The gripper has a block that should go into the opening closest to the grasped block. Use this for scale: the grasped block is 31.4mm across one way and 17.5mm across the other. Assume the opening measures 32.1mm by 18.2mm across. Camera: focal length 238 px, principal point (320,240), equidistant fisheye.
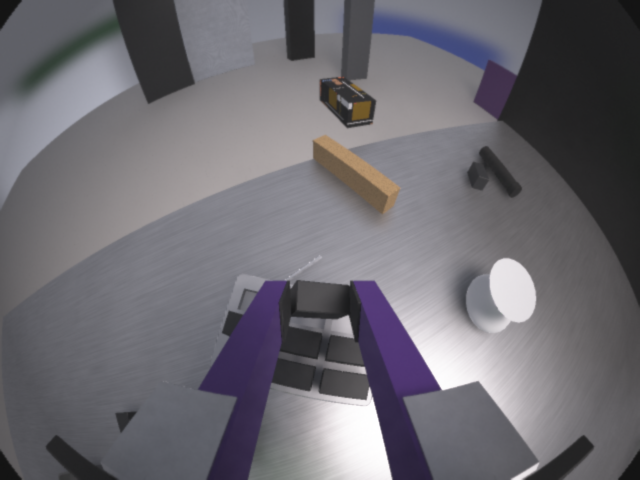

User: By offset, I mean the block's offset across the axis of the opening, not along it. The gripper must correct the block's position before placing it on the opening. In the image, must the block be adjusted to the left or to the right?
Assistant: To the left
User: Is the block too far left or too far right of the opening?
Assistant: right
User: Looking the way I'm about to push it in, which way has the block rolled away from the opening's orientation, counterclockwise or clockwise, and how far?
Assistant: Counterclockwise, 11°.
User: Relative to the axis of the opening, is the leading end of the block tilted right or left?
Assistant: Left
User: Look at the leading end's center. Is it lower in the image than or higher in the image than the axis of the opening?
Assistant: Lower
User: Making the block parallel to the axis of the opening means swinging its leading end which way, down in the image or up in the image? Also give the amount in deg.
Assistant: 4° down
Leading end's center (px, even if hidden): (313,305)
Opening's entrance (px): (305,313)
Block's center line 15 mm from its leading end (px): (320,300)
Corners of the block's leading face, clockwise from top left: (291,290), (335,294), (336,318), (289,315)
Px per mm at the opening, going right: 1.3
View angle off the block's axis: 19°
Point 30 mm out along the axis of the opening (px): (302,302)
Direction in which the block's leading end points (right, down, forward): [-0.28, 0.43, 0.85]
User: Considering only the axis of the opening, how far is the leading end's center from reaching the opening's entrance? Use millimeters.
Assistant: Hard to tell from nearly end-on: roughly 26 to 45 mm. A look from the side would settle it.
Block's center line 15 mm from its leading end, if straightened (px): (313,298)
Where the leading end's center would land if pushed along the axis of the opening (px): (314,315)
